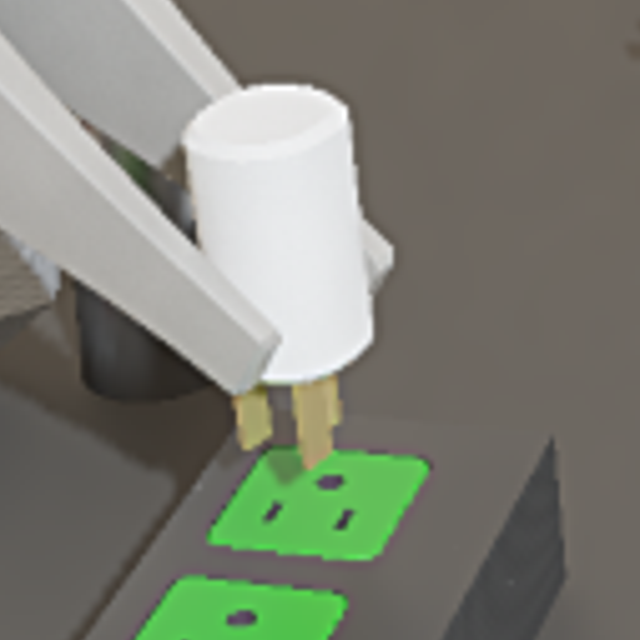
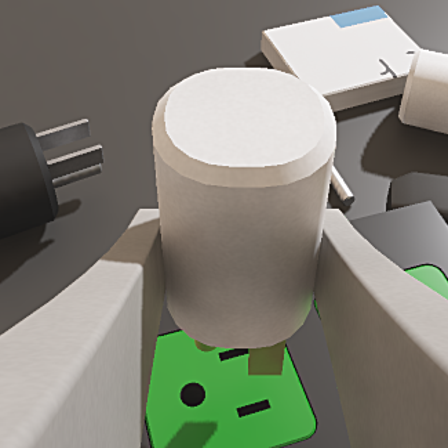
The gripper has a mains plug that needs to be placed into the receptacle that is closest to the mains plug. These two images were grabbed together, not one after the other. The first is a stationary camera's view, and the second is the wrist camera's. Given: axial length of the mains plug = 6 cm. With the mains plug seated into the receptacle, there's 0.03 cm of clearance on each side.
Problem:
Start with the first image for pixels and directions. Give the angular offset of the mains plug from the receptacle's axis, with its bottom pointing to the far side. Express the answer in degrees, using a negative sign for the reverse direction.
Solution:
0
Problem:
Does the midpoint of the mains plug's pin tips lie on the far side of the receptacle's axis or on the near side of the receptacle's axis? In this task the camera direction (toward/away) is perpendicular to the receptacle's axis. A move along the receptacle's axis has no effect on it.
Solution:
near side
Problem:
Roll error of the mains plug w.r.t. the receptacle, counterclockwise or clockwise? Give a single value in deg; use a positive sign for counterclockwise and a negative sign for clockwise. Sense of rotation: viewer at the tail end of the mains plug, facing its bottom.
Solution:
-17
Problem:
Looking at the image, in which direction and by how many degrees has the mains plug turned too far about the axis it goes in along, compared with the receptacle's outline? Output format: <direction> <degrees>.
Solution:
clockwise 17
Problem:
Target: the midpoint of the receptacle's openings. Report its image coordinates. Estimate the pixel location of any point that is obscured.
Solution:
(319,499)
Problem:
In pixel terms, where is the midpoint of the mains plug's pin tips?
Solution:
(306,438)
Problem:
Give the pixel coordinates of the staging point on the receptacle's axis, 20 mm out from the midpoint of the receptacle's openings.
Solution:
(305,398)
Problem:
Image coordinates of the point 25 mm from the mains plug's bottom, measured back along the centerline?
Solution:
(288,306)
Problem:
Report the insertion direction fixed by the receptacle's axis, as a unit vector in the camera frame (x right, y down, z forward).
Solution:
[0.16, 0.88, 0.45]
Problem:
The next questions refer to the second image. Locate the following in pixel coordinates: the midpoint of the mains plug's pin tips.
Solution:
(236,342)
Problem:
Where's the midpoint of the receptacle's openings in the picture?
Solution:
(220,386)
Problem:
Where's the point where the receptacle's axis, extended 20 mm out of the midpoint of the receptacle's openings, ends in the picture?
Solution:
(220,334)
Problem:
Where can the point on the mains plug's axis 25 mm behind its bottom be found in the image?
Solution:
(239,264)
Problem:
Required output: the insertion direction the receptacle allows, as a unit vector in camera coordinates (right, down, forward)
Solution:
[-0.01, 0.74, 0.67]
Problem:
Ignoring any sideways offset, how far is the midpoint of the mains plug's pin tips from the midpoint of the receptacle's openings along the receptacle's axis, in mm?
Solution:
14 mm
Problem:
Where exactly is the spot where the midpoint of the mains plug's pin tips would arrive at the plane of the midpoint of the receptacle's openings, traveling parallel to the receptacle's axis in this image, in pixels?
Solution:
(235,378)
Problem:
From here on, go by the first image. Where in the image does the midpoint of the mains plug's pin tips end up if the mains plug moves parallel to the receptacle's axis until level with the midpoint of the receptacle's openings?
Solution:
(315,511)
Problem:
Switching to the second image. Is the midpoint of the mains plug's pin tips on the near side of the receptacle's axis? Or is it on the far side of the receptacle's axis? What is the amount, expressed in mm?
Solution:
far side, 2 mm
